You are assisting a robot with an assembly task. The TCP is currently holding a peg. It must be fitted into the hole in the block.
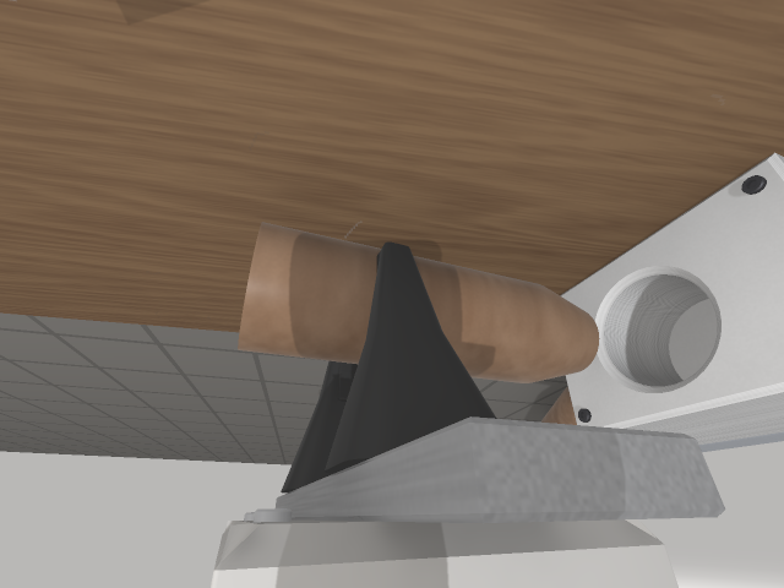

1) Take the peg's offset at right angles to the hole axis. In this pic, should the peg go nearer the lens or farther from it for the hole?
Nearer
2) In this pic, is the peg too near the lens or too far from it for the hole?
Too far
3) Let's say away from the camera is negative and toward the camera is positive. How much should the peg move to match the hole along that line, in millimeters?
+16.6 mm
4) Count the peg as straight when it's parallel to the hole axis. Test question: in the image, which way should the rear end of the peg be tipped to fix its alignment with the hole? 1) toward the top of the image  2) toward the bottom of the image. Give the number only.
1
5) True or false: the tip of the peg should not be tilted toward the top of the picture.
True
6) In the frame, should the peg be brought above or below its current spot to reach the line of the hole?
Above
